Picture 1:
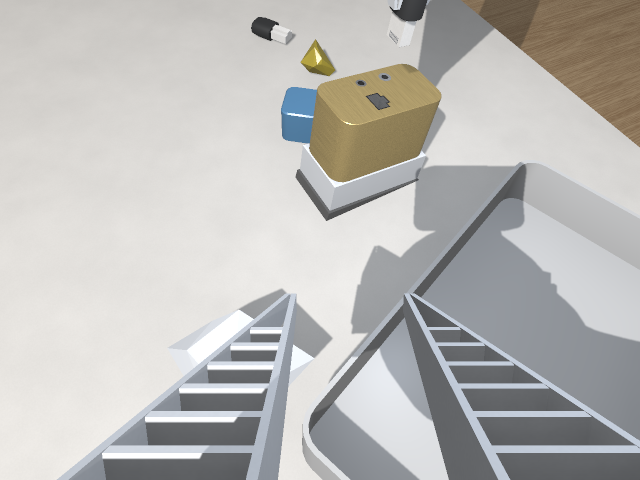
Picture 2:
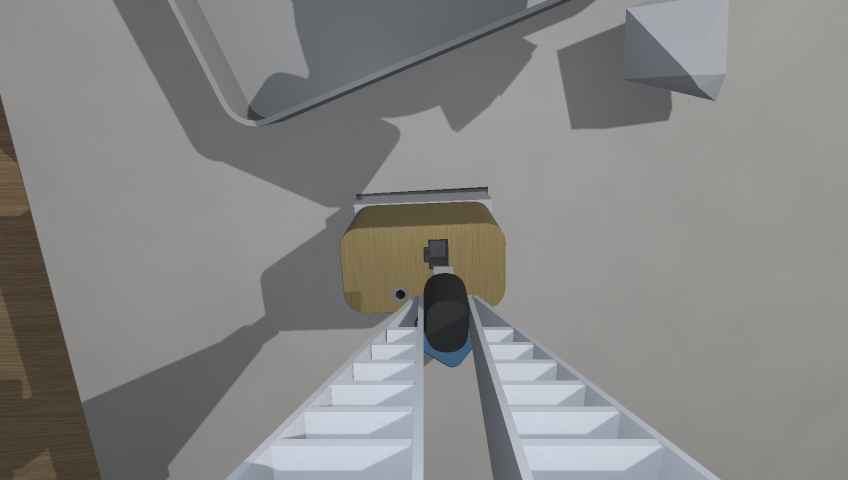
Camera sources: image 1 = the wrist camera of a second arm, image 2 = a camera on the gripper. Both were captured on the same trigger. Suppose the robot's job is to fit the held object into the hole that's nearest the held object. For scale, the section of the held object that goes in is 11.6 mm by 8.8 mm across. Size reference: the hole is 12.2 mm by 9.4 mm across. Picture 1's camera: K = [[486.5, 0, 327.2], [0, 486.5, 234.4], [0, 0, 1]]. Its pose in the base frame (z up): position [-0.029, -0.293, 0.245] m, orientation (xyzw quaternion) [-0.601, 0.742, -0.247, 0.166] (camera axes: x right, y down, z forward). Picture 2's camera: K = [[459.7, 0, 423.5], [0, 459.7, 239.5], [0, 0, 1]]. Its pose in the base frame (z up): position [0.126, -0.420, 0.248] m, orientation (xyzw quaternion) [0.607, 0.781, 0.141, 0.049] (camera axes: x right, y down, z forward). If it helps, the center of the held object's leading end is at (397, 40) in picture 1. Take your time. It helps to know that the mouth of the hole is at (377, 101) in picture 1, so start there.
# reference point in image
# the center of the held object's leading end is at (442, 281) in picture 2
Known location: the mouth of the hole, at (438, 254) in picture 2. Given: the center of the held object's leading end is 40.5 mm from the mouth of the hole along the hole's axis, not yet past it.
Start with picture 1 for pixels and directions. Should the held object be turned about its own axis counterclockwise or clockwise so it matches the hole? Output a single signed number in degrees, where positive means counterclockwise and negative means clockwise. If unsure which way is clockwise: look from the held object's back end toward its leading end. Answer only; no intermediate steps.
2
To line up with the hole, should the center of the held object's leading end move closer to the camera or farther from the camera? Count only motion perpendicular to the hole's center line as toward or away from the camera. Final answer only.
Farther
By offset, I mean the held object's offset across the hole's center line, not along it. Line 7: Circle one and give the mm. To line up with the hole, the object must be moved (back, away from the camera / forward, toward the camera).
Back, away from the camera, 2.6 mm
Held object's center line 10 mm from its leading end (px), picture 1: (402, 21)
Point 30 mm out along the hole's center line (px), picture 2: (441, 279)
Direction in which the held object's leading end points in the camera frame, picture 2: [0.00, -0.28, 0.96]
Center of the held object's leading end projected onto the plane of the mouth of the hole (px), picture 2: (439, 247)
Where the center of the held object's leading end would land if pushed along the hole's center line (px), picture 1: (380, 104)
